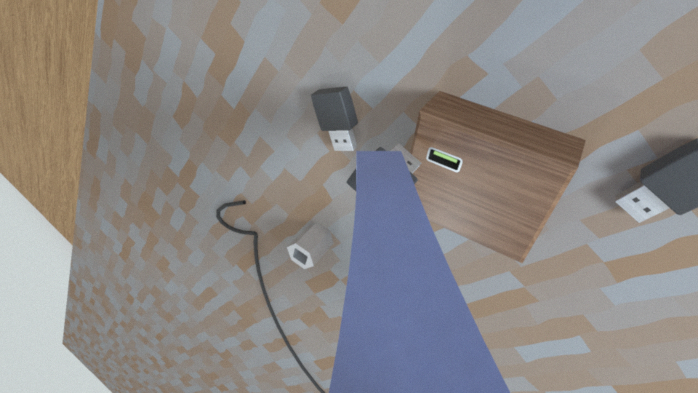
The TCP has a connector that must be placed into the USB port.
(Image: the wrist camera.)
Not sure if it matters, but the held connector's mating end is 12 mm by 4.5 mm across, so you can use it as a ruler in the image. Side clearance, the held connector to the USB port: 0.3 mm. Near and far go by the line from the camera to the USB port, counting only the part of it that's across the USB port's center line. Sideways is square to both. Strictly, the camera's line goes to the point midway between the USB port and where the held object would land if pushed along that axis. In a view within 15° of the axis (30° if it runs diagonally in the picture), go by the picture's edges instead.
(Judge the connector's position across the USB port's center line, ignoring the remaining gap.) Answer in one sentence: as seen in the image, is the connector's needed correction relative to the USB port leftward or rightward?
Its needed correction is rightward.

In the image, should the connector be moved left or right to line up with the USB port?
Right

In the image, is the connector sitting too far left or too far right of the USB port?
Left

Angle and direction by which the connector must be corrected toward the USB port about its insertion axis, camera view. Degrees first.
22° counterclockwise

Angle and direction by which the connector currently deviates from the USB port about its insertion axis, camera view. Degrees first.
22° clockwise

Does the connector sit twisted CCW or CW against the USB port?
It sits twisted 22° CW.

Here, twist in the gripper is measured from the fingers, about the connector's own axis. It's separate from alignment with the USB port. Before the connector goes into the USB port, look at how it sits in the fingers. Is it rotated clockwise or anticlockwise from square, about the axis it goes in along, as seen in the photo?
It's rotated clockwise from square.
